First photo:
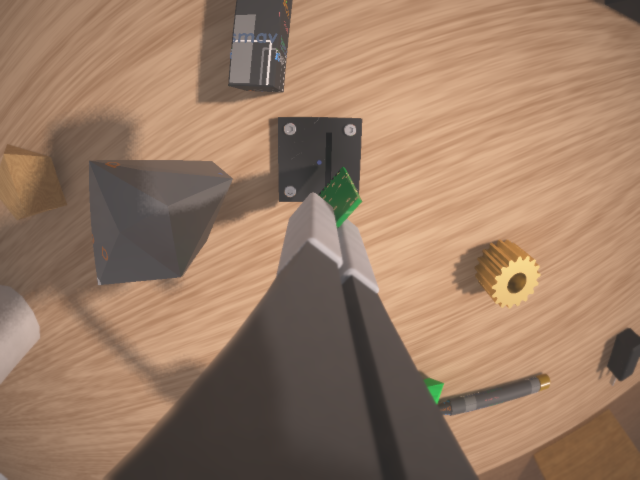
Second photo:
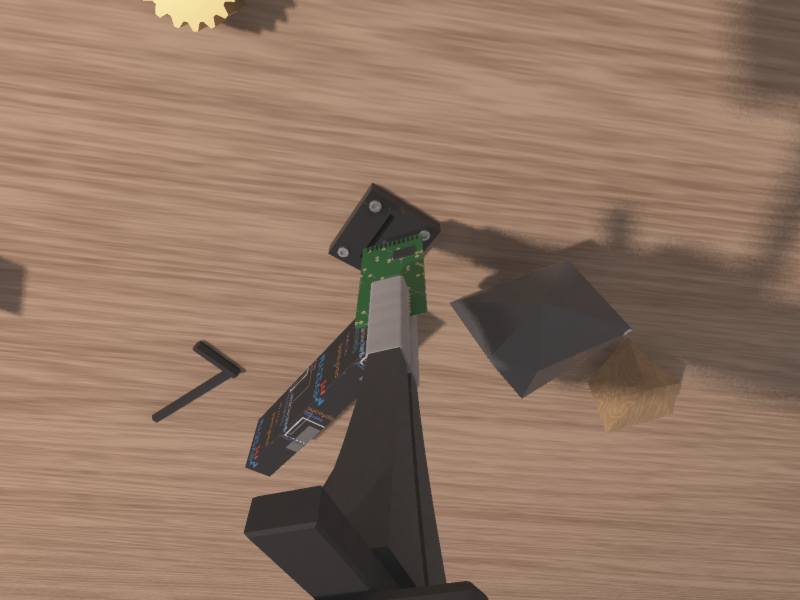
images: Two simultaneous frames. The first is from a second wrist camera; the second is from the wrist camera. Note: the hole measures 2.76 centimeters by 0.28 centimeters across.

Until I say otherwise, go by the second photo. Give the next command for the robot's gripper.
Roll the grasped part 39° counterclockwise, as seen from its back end. Shift the grasped part 7 mm left and 7 mm away from the camera. Then slide it straight in.
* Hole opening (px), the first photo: (328, 162)
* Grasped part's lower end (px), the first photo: (323, 191)
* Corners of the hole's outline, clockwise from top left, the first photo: (326, 132), (332, 132), (330, 191), (324, 191)
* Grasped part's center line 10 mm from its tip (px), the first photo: (324, 197)
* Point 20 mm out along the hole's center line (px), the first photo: (330, 170)
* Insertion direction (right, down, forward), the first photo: [-0.01, -0.39, 0.92]
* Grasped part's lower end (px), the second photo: (392, 242)
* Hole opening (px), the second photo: (377, 237)
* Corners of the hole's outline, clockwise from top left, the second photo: (390, 214), (395, 217), (364, 259), (359, 256)
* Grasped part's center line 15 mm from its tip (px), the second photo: (392, 261)
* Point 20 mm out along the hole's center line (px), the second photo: (375, 261)
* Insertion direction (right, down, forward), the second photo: [0.00, -0.62, 0.78]
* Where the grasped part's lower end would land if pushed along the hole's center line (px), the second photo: (392, 224)
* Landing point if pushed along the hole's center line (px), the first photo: (322, 183)
